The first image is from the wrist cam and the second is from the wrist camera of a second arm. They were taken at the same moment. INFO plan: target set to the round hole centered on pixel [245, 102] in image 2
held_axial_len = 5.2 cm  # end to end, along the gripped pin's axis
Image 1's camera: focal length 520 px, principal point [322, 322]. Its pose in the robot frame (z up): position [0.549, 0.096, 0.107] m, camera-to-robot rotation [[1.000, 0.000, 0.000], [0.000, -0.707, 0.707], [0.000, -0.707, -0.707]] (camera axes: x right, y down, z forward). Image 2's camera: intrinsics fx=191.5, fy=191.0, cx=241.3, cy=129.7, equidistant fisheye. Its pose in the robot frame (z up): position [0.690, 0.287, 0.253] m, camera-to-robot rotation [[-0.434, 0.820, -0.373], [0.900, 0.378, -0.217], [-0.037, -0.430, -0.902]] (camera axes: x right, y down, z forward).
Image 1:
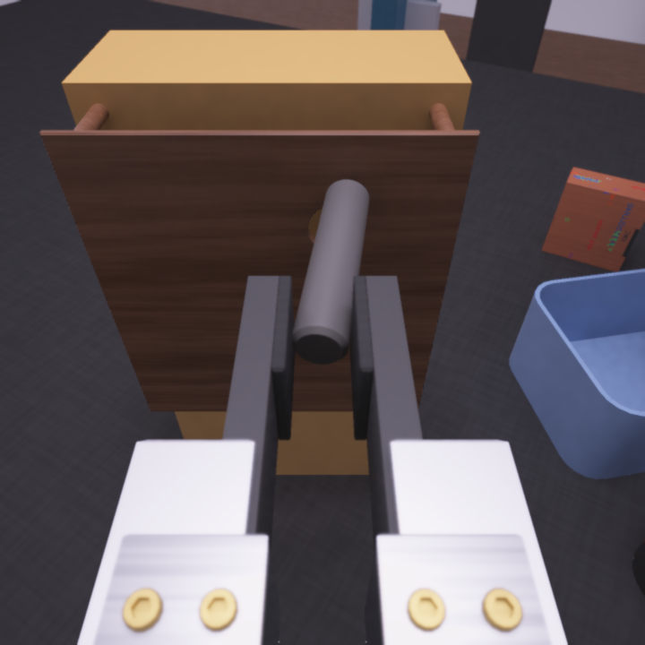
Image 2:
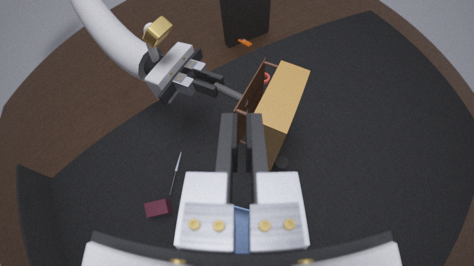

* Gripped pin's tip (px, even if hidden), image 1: [347, 196]
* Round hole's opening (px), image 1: [333, 228]
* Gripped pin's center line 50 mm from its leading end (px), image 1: [320, 341]
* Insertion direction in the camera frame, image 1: [0.00, -0.71, 0.71]
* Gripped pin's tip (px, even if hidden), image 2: [243, 99]
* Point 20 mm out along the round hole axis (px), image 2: [233, 97]
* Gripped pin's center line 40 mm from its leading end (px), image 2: [221, 88]
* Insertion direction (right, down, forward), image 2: [0.90, 0.38, -0.22]
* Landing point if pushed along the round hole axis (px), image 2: [244, 99]
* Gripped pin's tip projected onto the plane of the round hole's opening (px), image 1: [347, 194]
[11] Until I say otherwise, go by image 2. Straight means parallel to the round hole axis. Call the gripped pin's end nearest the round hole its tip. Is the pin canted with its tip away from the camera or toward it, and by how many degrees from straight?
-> Tip toward the camera, 7°
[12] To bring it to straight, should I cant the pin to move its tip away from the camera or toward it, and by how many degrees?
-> Tip away from the camera, 7°
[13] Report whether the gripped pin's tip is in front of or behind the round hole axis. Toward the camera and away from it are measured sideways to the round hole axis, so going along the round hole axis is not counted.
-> In front
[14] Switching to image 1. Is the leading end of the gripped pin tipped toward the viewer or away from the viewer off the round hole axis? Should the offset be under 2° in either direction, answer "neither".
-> Toward
